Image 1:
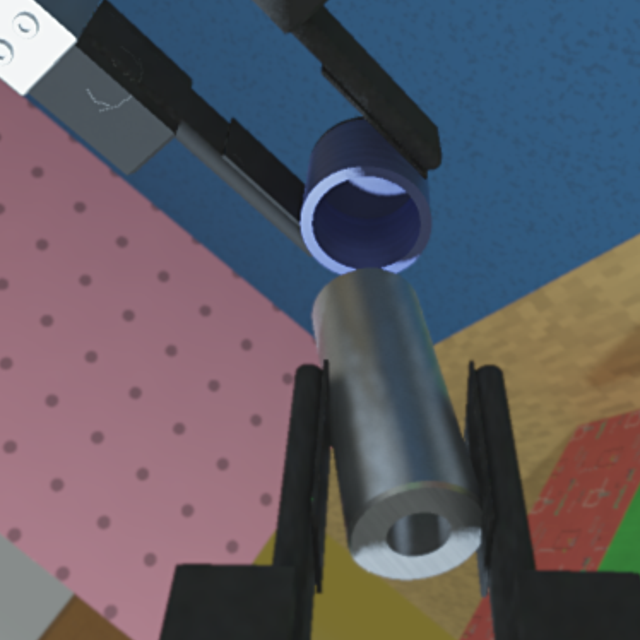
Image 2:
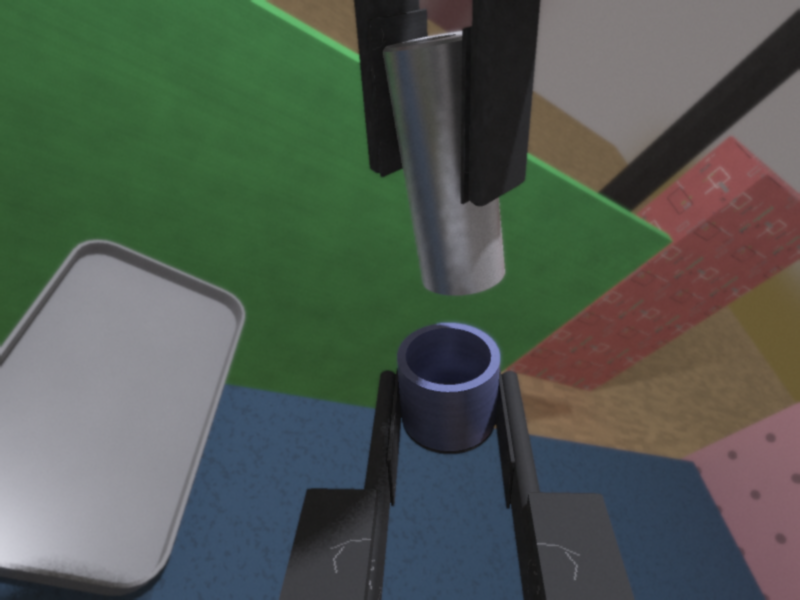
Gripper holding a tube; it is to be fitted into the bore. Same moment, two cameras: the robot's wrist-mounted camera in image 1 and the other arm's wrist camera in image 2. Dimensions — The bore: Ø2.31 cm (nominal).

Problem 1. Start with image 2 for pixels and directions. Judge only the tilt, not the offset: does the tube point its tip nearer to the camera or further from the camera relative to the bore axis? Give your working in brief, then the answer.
If it were straight, the tube would be seen about 57° from end-on
It's seen about 63° from end-on
Its tail end leans 63 - 57 = 6° further from the camera, so its tip points nearer to the camera
=> nearer

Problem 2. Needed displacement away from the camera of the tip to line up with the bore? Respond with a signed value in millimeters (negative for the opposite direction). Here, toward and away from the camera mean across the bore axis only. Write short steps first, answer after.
Image 2: tip at [462, 274], bore at [448, 354]
Image 1: tip at [365, 312], bore at [366, 224]
Let g be the gap along the axis, d the offset away from image 2's camera, and s the offset to the right in image 2
s ≈ 3.8 mm
In image 2 it looks 20.0 mm out along the axis: 0.75 g + 0.66 d - 0.01 s = 20.0
In image 1 it looks 0.4 mm across the axis (right is positive): 0.65 d - 0.76 s = 0.4
Solving: g = 22.3 mm, d = 5.1 mm
=> -5.1

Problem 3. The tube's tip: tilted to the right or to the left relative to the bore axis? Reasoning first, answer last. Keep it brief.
Tip at [462, 274]
50 mm back along its center line: [435, 60]
If it were straight, that would be at [466, 61]
The difference has a component of 30.7 px to the left
At about 4.98 px/mm, that's 30.7 / 4.98 = 6.2 mm
Its tail end leans asin(6.2 / 50) = 7° that way, so its tip points to the right
=> right

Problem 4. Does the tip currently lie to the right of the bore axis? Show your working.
Tip at [462, 274], bore at [448, 354]
Gap along the axis ≈ 22.3 mm
Pushed straight in, it lands at [461, 342]
Its miss has a component of 13.8 px to the right
Scale that way ≈ 3.68 px/mm
Offset = 13.8 / 3.68 = 3.8 mm
=> yes

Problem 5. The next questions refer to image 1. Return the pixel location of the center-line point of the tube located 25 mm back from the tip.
[386, 399]

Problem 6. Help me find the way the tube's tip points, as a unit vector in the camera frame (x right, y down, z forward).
[-0.10, -0.55, 0.83]

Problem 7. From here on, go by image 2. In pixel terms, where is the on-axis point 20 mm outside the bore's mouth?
[447, 293]

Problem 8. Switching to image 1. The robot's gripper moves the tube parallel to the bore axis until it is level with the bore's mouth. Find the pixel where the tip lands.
[367, 249]
